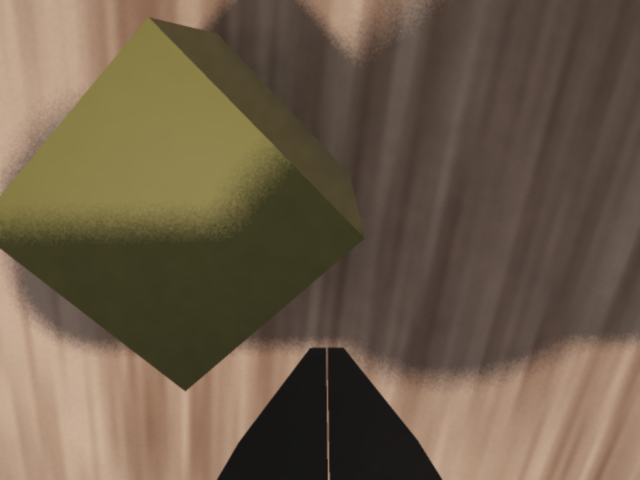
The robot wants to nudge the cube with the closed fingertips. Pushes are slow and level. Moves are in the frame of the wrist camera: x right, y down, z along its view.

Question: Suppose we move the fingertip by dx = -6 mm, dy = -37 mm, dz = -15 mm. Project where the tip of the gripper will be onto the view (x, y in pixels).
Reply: (287, 140)

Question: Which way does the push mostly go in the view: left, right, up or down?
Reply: up

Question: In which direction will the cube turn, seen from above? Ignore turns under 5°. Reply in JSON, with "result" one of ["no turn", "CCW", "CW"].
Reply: {"result": "CCW"}
